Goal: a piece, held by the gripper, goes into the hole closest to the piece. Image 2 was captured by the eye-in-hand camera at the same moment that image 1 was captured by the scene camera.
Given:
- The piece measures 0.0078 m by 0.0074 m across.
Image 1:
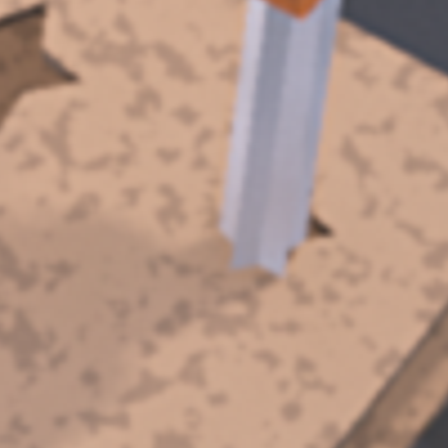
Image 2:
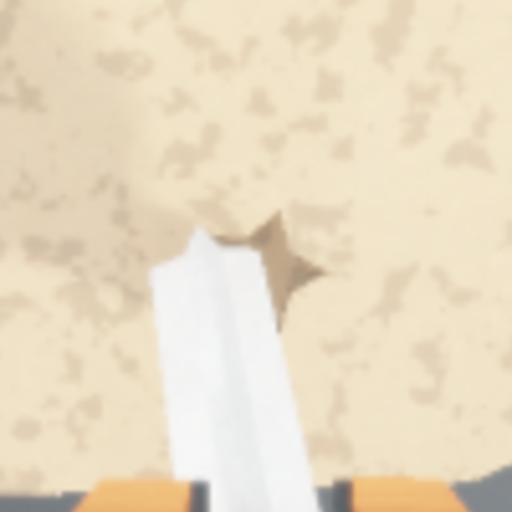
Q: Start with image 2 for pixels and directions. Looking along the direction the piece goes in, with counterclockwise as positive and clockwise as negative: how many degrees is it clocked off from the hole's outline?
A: 27°
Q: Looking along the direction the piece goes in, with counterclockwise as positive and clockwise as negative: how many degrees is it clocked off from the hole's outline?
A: 27°
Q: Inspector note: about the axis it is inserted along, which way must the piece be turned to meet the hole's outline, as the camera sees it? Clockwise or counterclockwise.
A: clockwise
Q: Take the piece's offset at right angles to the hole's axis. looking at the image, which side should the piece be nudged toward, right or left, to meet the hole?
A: right
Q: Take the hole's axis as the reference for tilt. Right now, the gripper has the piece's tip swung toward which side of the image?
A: Left
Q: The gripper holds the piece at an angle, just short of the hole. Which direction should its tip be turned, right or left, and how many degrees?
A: Right, 3 degrees
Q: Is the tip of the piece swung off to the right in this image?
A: No.
